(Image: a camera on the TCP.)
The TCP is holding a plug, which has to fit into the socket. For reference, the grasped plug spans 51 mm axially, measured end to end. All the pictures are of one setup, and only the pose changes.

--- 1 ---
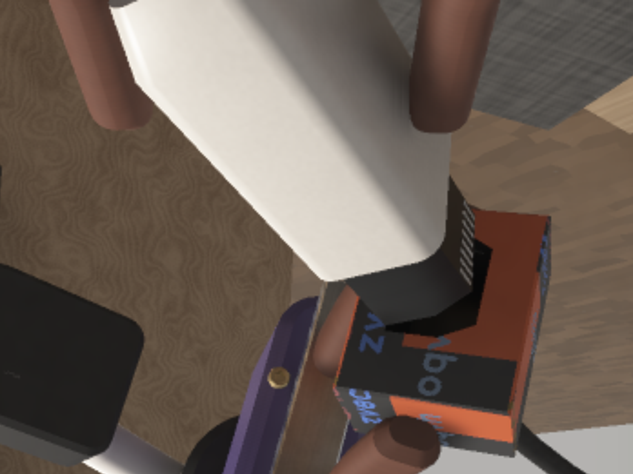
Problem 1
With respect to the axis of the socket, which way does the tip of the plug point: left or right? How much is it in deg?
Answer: right, 16°
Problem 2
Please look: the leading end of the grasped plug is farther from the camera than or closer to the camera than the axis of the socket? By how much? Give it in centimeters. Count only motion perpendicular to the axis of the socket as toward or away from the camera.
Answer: closer, 0.17 cm
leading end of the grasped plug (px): [431, 263]

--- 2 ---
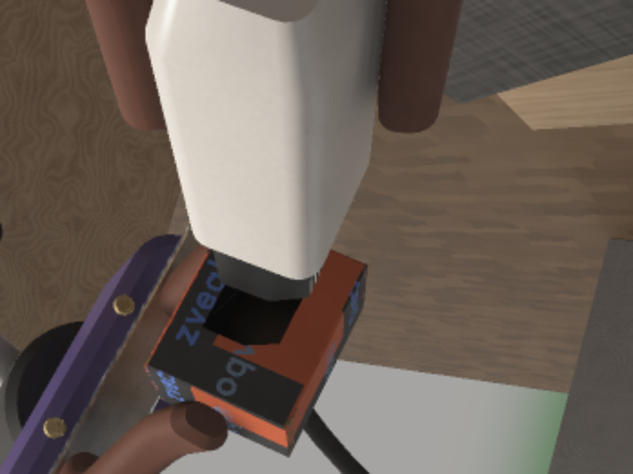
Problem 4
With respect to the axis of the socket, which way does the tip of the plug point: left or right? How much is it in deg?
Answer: left, 1°
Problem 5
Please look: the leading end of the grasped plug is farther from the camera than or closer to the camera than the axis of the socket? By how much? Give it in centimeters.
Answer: closer, 0.21 cm
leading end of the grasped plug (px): [284, 246]

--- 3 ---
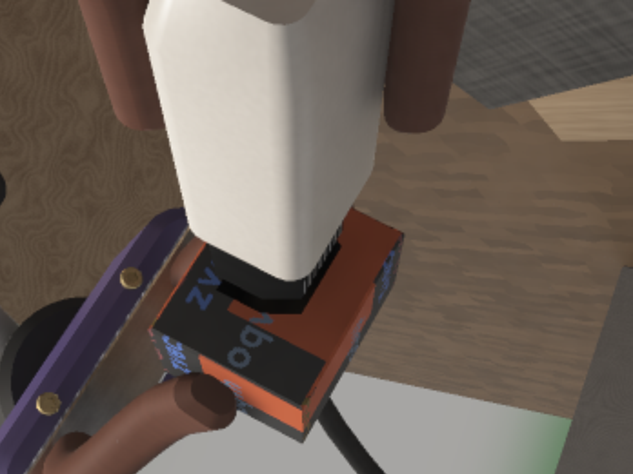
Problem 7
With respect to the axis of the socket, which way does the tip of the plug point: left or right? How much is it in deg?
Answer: 0°
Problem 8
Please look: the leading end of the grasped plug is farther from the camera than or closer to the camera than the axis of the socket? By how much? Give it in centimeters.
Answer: closer, 0.01 cm
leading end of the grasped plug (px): [283, 246]

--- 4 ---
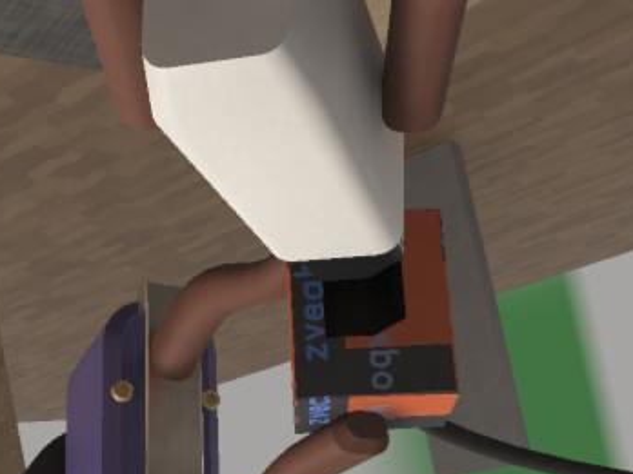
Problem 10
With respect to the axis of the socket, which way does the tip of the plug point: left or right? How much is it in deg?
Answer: right, 15°
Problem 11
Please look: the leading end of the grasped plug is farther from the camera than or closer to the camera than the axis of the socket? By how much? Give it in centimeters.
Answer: farther, 0.21 cm
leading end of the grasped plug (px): [361, 220]

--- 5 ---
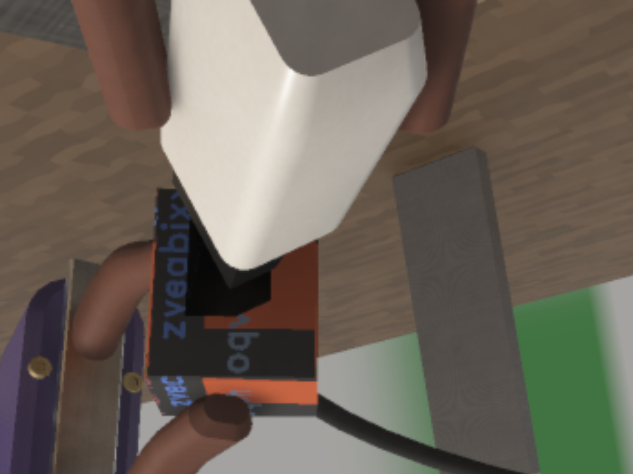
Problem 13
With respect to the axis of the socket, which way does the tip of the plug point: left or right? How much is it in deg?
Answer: left, 10°
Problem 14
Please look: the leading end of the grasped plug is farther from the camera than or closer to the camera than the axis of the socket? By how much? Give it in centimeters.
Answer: farther, 0.16 cm
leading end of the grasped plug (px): [239, 218]

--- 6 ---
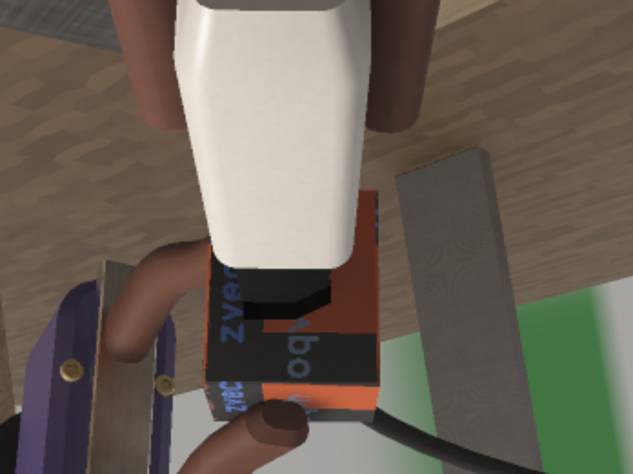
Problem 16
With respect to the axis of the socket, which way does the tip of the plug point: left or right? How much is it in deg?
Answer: 0°
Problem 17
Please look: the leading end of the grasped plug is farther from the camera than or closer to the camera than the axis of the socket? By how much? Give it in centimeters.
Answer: 0.00 cm
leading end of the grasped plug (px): [286, 246]

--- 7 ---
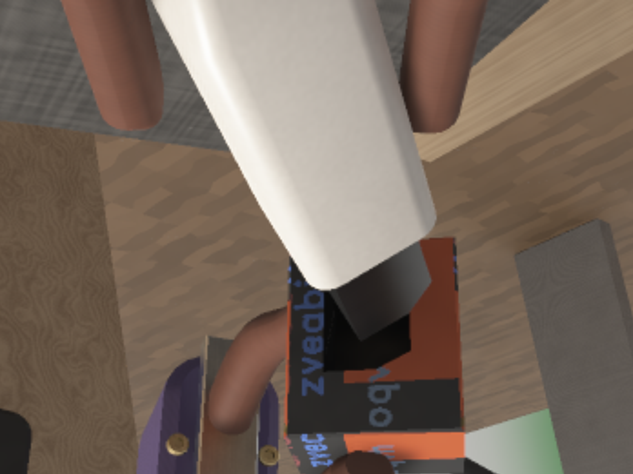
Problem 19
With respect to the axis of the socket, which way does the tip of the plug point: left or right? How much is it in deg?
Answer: right, 8°
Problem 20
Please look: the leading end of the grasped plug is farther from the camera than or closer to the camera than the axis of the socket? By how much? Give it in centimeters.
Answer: farther, 0.06 cm
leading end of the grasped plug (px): [372, 276]

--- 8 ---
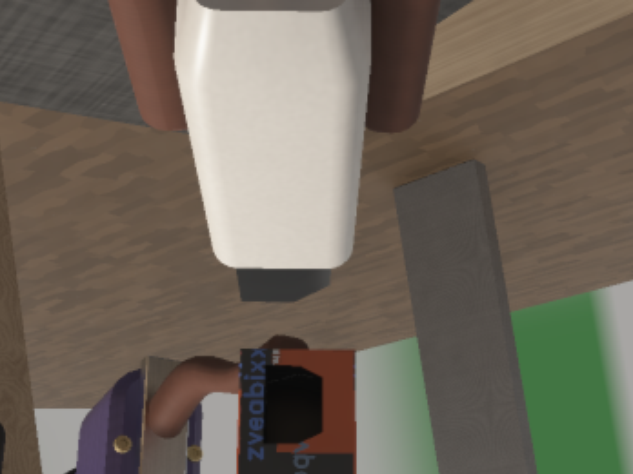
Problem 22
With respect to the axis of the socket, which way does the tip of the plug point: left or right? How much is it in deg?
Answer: 0°
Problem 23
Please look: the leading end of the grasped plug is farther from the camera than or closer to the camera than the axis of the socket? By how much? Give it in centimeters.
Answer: 0.00 cm
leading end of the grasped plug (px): [286, 246]
